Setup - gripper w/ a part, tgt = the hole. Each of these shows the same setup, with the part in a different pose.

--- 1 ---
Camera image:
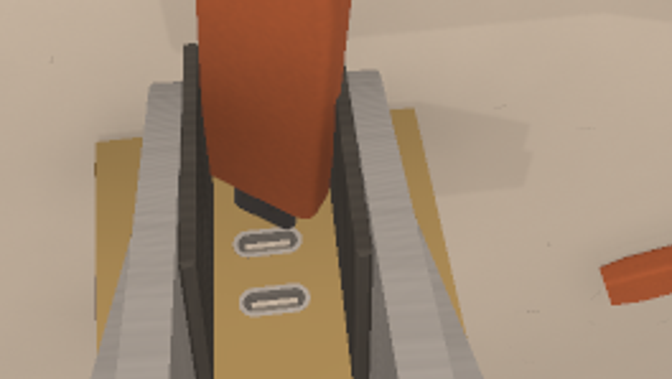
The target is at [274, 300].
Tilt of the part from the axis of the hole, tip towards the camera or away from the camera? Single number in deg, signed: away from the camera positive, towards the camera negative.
0

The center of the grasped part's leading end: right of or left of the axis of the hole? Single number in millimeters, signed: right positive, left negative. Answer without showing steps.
0
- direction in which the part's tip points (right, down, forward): [-0.03, 0.60, 0.80]
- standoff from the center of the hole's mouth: 28 mm

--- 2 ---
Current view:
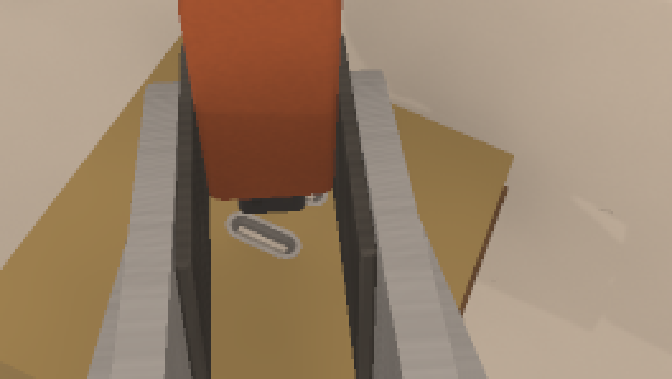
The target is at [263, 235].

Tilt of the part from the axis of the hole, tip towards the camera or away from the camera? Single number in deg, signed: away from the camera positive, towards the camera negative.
13

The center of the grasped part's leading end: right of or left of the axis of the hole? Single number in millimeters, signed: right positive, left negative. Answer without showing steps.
0
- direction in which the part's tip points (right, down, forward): [0.02, 0.54, 0.84]
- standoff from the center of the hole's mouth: 7 mm

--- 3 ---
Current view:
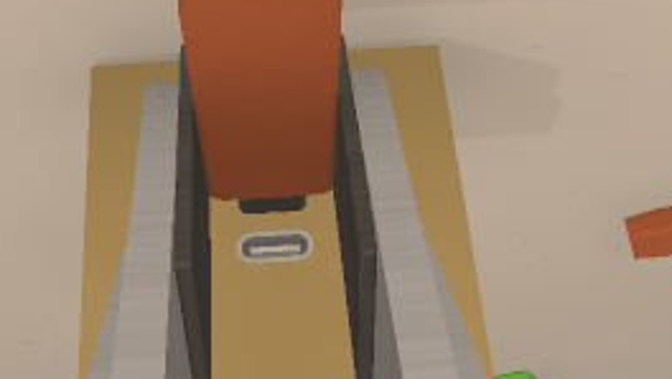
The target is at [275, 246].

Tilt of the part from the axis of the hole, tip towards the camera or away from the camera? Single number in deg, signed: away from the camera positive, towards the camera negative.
0

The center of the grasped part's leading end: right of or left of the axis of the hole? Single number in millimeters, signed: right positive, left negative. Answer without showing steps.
0
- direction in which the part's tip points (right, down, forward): [0.02, 0.54, 0.84]
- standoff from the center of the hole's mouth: 13 mm

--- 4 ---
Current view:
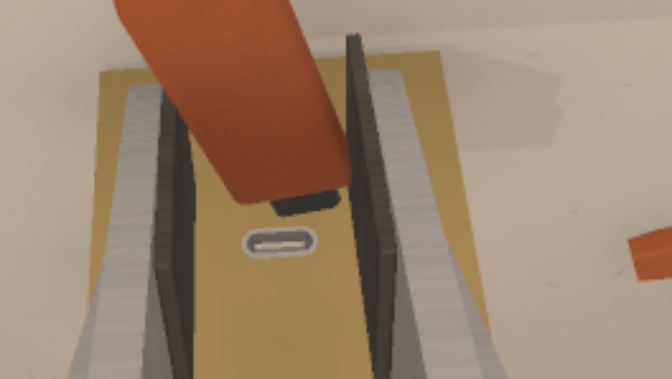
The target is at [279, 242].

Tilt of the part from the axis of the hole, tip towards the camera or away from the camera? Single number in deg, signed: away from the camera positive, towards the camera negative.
1

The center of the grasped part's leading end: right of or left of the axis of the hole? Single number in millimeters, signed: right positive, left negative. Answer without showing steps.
4
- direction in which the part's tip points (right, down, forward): [0.26, 0.55, 0.80]
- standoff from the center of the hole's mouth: 15 mm

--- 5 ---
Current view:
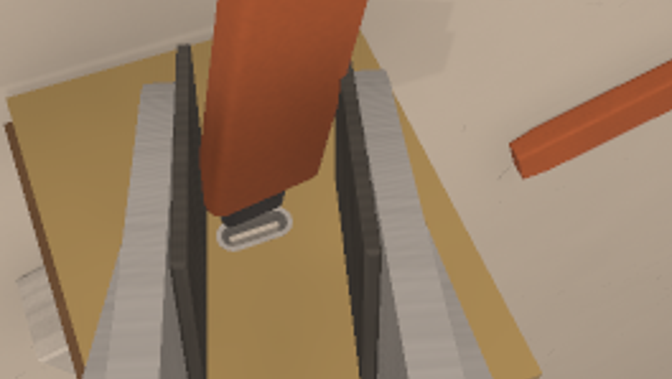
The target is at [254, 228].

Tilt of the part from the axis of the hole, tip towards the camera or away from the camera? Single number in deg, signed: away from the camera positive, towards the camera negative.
-2

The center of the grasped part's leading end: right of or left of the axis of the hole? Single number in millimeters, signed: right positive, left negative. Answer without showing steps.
0
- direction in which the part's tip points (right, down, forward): [-0.12, 0.59, 0.80]
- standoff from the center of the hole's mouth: 9 mm

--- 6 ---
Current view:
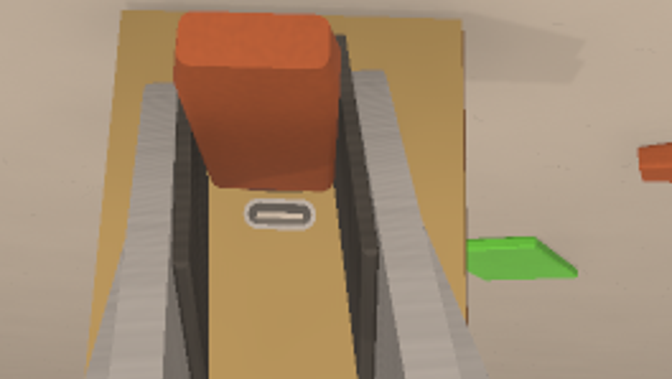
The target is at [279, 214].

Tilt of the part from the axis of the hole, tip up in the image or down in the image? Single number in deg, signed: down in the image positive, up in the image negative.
0

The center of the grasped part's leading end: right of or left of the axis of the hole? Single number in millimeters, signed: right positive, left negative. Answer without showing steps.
0
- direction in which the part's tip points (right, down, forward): [0.03, 0.33, 0.94]

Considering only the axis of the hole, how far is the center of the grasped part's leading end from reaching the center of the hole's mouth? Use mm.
Unclear when looking along the axis: roughly 6 to 22 mm. A side view would settle it.

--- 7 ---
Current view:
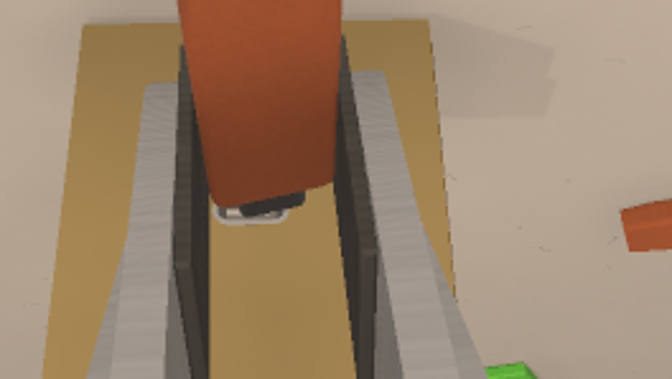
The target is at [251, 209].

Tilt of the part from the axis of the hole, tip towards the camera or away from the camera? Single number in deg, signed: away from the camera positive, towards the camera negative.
0

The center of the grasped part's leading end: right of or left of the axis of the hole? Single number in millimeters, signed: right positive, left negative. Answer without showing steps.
3
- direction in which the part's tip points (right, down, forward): [0.02, 0.53, 0.85]
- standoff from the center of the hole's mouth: 11 mm

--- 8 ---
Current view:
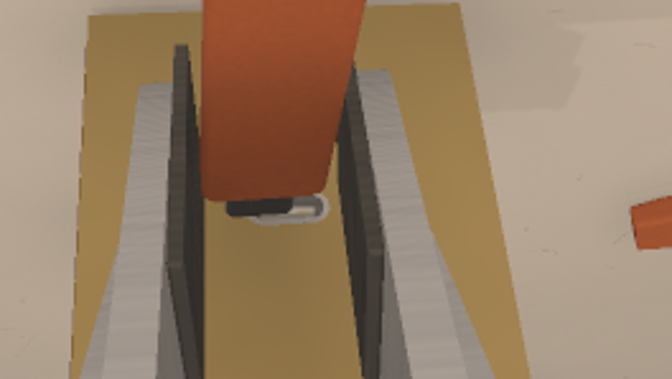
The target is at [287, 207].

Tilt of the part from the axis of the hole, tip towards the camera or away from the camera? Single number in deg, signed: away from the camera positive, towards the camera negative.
-1

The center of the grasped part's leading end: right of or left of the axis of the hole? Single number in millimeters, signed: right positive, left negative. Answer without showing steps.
-3
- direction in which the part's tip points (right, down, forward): [-0.07, 0.57, 0.82]
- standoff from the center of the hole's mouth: 0 mm
